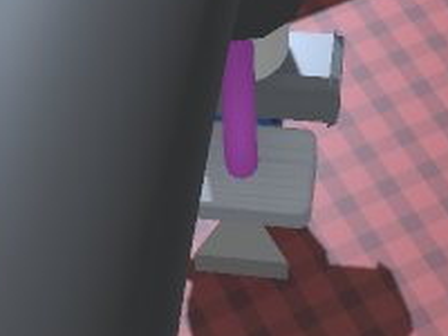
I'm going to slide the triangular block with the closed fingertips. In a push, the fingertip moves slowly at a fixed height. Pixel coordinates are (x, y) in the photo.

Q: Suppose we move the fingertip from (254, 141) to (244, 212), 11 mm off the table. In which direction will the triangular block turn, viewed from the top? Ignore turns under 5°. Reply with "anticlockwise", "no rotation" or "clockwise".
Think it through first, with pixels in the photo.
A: In the photo, it goes mostly down.
The center of mass is at (241, 245).
The push's line passes through the center of mass.
Pushing down, through the center of mass, slides it with almost no turn.
Answer: no rotation
